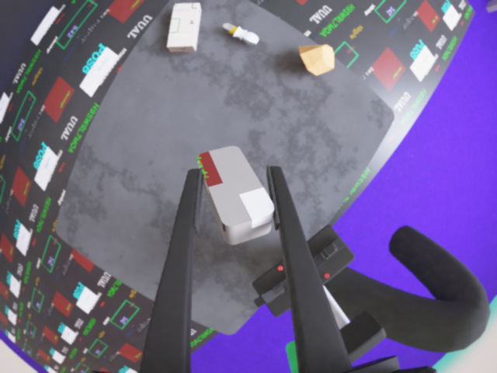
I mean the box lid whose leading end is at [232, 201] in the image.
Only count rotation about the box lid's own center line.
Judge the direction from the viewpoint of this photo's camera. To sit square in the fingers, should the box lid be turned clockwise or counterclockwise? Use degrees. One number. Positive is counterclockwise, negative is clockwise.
-19

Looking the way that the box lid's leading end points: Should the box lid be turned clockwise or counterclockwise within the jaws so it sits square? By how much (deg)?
19 degrees clockwise

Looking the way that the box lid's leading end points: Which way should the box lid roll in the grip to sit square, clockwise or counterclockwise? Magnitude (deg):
19 degrees clockwise
